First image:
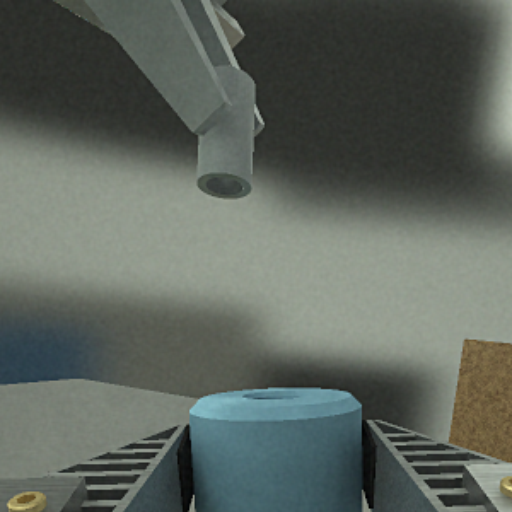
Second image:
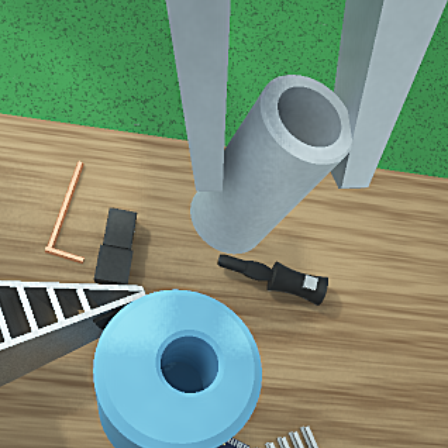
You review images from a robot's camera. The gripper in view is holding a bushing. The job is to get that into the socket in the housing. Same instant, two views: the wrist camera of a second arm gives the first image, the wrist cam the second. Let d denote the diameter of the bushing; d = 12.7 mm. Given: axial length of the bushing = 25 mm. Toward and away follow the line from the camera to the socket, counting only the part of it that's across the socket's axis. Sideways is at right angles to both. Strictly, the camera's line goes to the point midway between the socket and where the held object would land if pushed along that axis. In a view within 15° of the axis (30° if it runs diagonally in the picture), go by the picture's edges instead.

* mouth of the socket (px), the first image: [276, 394]
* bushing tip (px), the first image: [224, 186]
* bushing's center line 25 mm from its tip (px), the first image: [228, 83]
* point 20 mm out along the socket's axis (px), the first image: [273, 310]
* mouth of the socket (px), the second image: [190, 362]
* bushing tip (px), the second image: [228, 217]
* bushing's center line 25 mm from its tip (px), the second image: [310, 116]
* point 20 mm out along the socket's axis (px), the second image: [203, 338]
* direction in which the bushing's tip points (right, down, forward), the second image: [-0.32, 0.33, 0.89]
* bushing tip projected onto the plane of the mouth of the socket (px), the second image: [188, 317]
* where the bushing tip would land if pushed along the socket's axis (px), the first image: [234, 394]
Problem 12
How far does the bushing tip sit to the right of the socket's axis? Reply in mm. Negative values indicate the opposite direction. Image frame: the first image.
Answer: -10.3
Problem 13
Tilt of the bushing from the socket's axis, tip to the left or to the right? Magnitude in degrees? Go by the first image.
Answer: left, 5°
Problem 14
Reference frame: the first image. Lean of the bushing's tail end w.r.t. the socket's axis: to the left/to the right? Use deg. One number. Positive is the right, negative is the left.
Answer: 5
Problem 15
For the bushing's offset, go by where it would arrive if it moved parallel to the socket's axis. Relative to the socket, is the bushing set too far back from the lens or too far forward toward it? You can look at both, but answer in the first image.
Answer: Too far back from the lens, 4.5 mm.
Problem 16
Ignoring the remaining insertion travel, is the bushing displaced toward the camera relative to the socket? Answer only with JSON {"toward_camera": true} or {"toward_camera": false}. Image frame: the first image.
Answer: {"toward_camera": false}
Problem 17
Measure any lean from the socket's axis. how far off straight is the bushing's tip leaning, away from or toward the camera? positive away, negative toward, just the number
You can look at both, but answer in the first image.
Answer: -11°
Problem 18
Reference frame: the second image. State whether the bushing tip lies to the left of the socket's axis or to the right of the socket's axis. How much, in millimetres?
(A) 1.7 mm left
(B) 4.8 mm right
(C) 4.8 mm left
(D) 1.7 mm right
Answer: C
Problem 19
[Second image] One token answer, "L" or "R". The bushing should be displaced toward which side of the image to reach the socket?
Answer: R
